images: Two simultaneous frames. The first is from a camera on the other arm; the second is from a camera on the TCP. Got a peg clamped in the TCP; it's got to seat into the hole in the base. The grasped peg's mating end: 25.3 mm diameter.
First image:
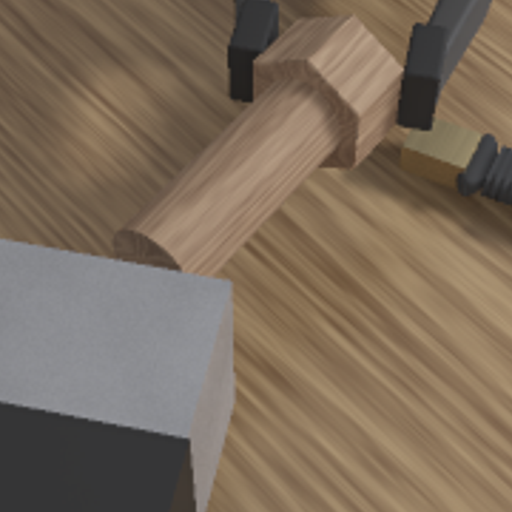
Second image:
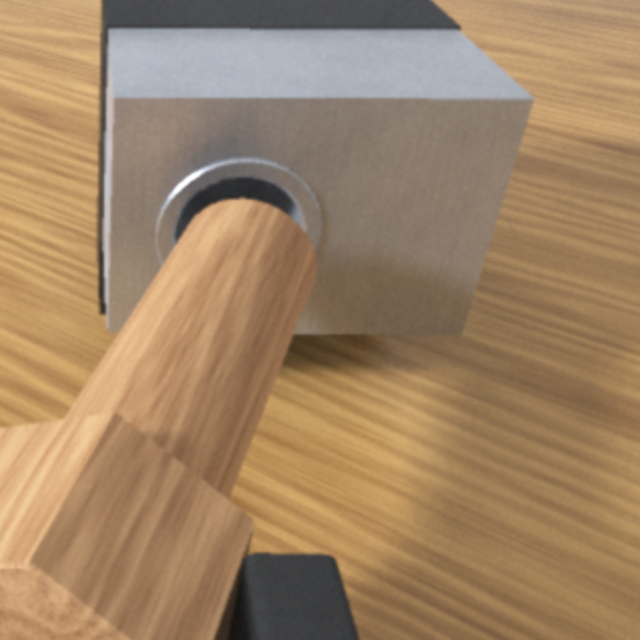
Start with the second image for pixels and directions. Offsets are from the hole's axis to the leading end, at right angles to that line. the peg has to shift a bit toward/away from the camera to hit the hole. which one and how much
away, 4.0 mm
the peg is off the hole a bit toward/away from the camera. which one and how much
toward, 4.0 mm
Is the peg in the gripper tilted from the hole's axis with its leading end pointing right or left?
right
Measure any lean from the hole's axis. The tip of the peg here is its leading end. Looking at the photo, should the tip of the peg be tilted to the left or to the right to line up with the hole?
To the left.
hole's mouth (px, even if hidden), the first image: [132, 327]
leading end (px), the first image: [151, 269]
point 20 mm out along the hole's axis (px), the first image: [153, 264]
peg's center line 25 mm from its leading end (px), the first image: [211, 209]
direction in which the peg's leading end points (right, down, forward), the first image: [-0.57, 0.66, -0.48]
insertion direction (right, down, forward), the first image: [-0.20, 0.82, -0.53]
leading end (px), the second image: [247, 259]
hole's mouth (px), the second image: [238, 235]
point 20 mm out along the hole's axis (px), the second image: [254, 290]
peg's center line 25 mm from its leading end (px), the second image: [208, 336]
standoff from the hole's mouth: 15.6 mm
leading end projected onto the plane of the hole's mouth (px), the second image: [235, 218]
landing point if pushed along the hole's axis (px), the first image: [134, 319]
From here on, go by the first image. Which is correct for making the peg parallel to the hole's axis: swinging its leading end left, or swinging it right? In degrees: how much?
23.1 degrees right
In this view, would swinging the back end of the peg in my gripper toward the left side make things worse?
No
